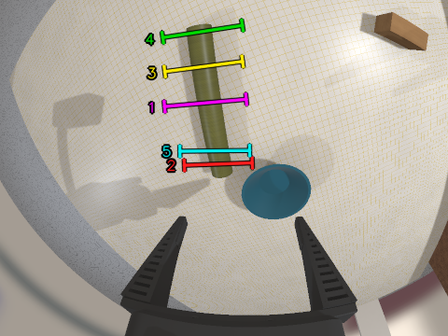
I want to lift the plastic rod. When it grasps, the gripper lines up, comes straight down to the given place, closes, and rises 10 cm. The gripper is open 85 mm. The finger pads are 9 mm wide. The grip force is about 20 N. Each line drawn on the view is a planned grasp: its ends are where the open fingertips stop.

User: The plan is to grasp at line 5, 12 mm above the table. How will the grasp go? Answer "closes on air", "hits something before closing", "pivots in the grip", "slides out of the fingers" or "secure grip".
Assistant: secure grip
